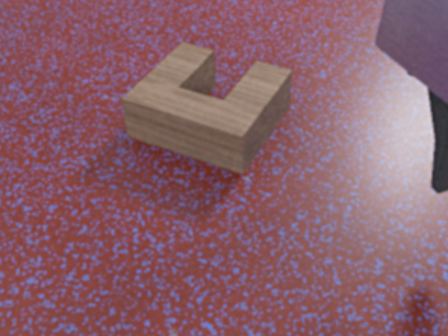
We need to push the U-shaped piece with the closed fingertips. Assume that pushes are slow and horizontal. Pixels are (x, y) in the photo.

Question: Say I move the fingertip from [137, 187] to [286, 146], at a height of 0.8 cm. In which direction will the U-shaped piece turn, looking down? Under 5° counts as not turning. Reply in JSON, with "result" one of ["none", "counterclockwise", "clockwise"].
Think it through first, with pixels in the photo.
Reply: In the photo, it goes mostly right.
The center of mass is at [206, 106]. Projected to the push's height, it's at [207, 113].
The push's line passes below the center of mass.
Pushing right, below the center of mass, turns it counterclockwise.
Answer: {"result": "counterclockwise"}
